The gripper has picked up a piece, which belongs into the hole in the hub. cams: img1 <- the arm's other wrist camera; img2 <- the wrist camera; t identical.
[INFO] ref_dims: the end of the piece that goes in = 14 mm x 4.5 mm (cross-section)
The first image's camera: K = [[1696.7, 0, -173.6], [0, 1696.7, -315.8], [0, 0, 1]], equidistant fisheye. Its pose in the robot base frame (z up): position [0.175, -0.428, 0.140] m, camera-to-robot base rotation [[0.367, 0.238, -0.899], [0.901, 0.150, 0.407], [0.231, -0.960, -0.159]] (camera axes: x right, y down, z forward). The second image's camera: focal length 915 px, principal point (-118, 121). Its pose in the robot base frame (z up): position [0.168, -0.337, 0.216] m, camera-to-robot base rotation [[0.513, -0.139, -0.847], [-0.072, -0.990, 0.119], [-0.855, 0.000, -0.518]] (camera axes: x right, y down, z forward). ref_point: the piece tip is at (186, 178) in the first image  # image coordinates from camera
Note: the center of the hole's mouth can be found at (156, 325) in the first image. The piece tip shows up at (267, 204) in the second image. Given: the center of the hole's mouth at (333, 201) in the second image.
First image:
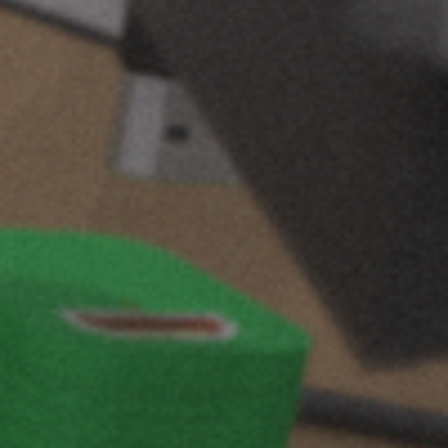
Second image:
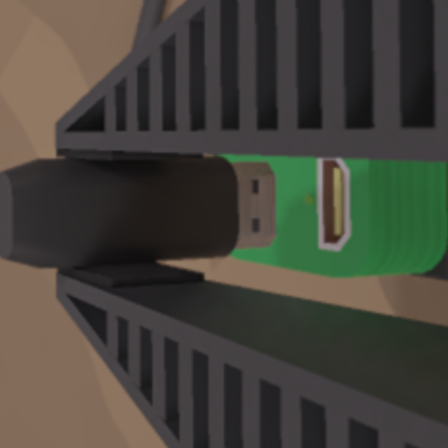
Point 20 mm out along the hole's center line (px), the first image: (199, 105)
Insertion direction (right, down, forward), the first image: [-0.16, 0.98, -0.07]
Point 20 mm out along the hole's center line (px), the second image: (234, 205)
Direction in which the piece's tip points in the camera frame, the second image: [0.95, -0.01, 0.30]
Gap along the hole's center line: 13.5 mm
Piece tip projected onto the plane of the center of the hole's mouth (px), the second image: (333, 201)
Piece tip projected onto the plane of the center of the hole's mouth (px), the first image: (156, 325)
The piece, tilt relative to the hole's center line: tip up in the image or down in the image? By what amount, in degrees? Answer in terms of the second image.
0 degrees
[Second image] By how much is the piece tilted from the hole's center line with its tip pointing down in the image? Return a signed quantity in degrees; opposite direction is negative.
0
